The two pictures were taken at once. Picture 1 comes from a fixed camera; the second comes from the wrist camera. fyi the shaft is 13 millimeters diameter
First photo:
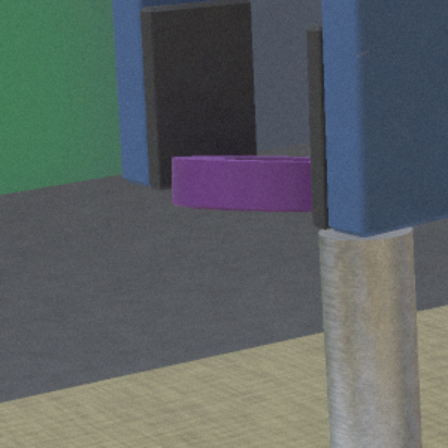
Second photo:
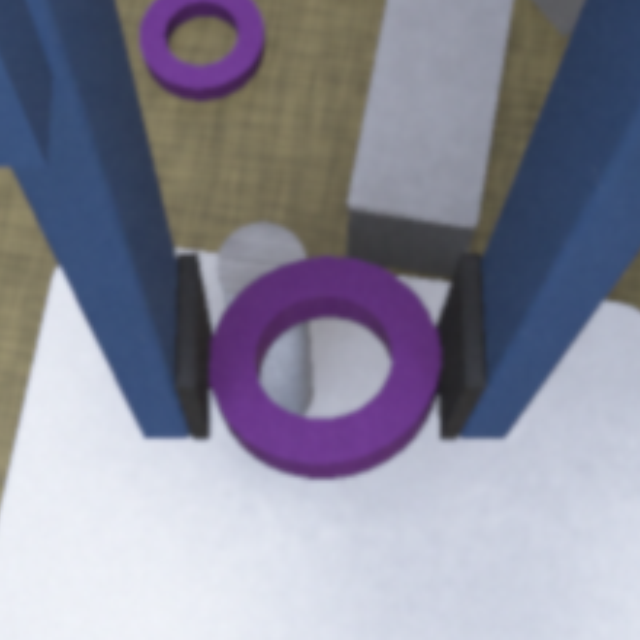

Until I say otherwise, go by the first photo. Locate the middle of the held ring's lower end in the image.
(293, 205)

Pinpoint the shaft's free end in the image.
(365, 230)

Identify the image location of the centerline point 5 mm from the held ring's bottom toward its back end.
(293, 165)

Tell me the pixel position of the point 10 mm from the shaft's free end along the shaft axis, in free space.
(362, 159)

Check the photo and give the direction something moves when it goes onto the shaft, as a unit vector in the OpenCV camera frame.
[0.04, 0.98, 0.19]

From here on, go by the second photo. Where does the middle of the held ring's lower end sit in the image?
(326, 376)

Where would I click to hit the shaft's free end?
(261, 263)

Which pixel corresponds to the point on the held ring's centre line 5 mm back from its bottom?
(323, 358)

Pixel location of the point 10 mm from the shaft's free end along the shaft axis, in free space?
(256, 232)

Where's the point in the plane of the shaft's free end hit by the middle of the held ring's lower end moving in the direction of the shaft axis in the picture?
(326, 394)

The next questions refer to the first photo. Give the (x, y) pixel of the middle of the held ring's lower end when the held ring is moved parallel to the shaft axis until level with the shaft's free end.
(296, 267)

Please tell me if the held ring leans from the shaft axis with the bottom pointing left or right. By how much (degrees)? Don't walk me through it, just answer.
4 deg left

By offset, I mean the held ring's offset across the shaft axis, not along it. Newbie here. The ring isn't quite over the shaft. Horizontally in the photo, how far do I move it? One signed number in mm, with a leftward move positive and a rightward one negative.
-9.3 mm

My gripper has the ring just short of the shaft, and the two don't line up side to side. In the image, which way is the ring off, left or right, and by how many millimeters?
Left, 9.3 mm

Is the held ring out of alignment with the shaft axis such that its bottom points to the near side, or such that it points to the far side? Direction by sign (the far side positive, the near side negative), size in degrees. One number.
-8

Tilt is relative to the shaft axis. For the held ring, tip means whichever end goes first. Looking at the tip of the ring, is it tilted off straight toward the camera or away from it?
Toward

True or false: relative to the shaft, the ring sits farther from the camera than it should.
False

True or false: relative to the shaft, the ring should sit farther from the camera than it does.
True

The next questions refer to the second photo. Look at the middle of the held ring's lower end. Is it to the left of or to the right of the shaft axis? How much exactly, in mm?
7.4 mm right

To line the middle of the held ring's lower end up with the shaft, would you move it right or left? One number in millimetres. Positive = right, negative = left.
-7.4
